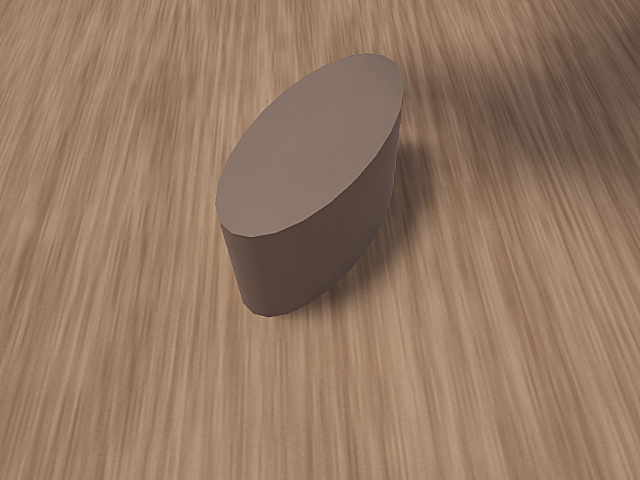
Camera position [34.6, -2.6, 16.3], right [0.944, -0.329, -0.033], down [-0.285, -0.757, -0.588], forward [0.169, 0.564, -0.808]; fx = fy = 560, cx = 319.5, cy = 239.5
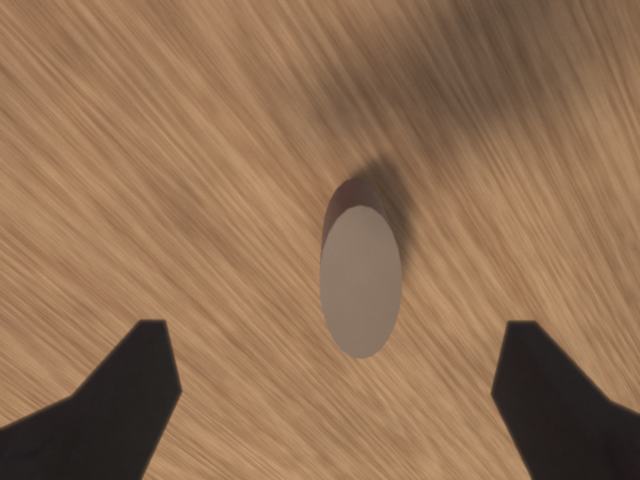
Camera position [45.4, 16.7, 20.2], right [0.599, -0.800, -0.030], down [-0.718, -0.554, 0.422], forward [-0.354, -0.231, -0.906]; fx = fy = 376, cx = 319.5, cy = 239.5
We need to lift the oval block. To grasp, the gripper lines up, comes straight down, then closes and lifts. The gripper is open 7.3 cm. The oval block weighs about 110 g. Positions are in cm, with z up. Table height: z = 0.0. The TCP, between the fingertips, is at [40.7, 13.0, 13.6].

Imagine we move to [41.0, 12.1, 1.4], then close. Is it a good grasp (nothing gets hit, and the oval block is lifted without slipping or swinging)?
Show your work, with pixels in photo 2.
Open fingertips: [282, 198] and [422, 197]
Their height above the table: 1.4 cm
Way in: clear.
The fingers overlap it by 3.0 cm from their tips.
Width at the pads: 3.1 cm
Once gripped, the pads press on it about 20° from head-on.
Weight: about 110 g
Center of mass: [357, 267], 3.6 cm horizontally from the middle of where it's gripped
The pads can hold that.
Answer: Yes
